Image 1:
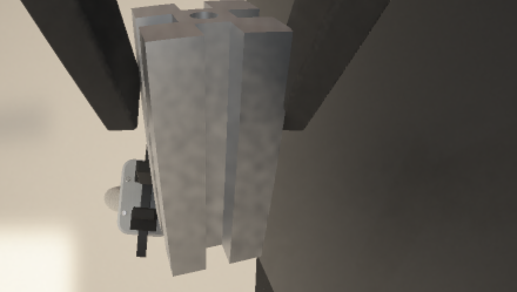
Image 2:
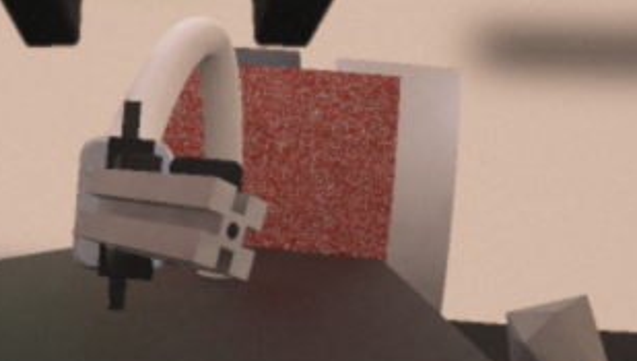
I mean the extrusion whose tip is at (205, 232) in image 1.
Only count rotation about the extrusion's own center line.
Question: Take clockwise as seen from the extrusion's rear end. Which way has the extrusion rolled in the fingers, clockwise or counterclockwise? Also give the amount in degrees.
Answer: Counterclockwise, 15 deg

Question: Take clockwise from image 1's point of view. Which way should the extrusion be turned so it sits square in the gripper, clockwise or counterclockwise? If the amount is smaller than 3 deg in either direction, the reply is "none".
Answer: Clockwise

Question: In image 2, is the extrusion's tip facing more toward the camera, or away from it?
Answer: Toward
